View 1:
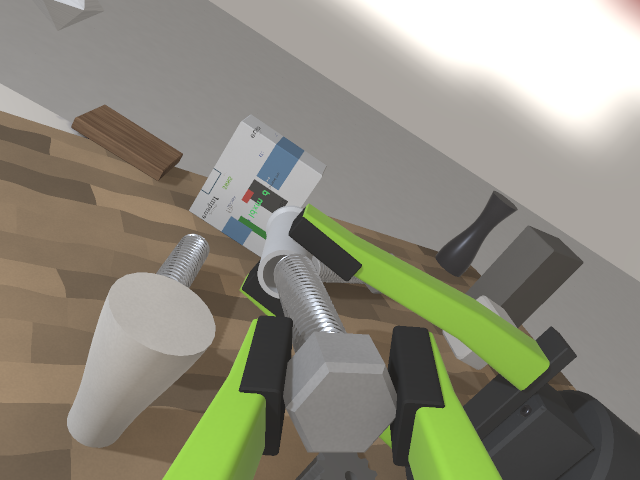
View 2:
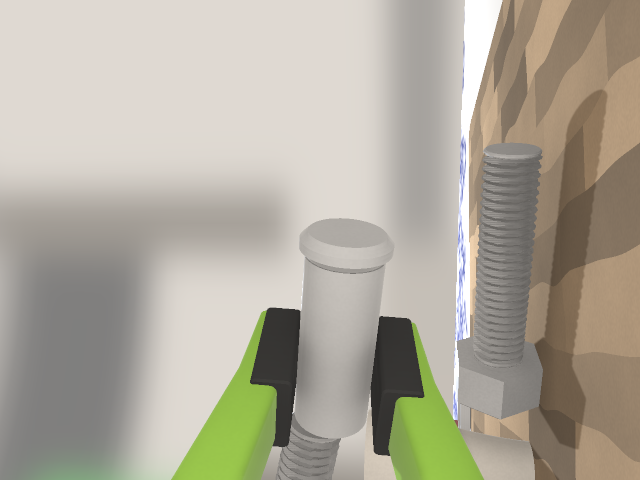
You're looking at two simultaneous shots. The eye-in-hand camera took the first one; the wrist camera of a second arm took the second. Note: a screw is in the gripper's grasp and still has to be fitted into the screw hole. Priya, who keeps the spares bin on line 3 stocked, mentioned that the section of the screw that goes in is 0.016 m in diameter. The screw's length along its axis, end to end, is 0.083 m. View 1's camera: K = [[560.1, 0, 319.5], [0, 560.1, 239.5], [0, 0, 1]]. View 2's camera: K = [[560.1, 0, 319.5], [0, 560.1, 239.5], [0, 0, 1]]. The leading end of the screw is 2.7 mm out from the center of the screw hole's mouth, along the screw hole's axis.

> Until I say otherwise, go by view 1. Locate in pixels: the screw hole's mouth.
(284, 274)
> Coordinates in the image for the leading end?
(294, 272)
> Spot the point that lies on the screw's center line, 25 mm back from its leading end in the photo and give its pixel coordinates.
(305, 302)
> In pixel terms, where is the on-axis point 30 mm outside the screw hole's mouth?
(278, 312)
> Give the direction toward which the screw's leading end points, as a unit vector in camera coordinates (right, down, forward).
[-0.19, -0.34, 0.92]
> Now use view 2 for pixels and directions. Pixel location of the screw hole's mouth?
(330, 412)
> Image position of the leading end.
(315, 423)
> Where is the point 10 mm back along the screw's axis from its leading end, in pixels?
(308, 454)
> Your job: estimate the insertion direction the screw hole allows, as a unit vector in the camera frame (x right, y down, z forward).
[0.07, -0.92, -0.38]
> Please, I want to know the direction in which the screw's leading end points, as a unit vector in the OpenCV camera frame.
[0.19, -0.95, -0.23]
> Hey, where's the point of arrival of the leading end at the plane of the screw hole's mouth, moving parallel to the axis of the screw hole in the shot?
(315, 415)
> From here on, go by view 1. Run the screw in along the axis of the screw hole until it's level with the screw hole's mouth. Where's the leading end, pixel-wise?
(294, 269)
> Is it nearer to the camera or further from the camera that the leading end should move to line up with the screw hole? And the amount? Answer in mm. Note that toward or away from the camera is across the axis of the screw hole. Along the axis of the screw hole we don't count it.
2.6 mm further
